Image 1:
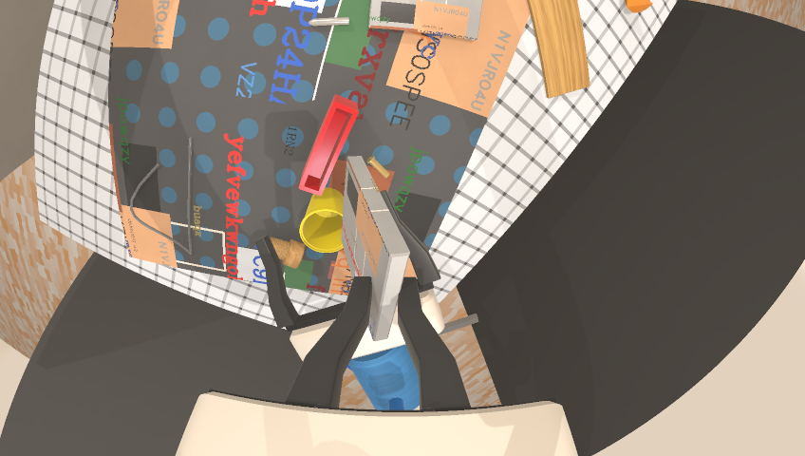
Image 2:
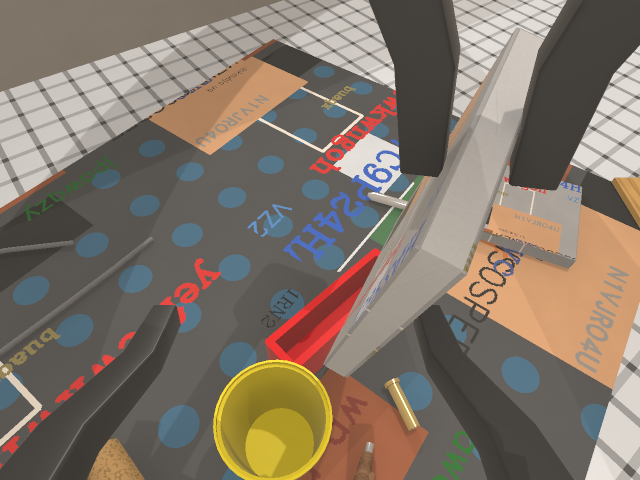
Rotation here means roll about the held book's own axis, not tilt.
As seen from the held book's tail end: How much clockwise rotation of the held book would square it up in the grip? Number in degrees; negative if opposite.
-10
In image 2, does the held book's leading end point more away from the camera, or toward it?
away
